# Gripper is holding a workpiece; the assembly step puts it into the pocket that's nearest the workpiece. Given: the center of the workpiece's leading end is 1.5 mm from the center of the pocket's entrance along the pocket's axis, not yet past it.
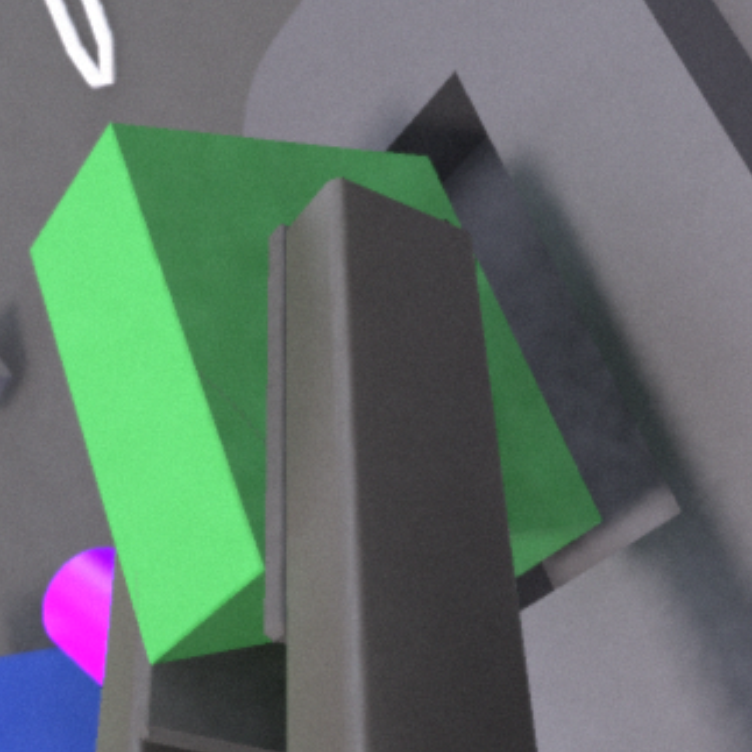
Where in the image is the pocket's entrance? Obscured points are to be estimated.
[469, 348]
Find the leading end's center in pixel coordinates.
[452, 375]
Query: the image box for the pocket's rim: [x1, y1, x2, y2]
[316, 70, 681, 633]
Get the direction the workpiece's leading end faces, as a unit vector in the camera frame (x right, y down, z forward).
[0.80, 0.00, 0.60]
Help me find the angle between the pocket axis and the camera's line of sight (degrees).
45°
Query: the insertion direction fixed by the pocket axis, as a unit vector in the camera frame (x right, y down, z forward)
[0.80, 0.00, 0.60]
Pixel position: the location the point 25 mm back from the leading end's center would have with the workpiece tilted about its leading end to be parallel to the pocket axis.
[183, 384]
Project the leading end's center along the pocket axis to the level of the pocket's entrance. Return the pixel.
[466, 374]
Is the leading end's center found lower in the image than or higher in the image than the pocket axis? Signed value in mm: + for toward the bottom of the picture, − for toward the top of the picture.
2
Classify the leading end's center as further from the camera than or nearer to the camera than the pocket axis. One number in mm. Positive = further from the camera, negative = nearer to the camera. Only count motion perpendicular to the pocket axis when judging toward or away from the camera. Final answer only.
1
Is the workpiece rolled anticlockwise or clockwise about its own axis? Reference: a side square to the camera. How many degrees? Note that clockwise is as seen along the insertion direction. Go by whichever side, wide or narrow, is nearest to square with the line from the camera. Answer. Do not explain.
Anticlockwise, 30°
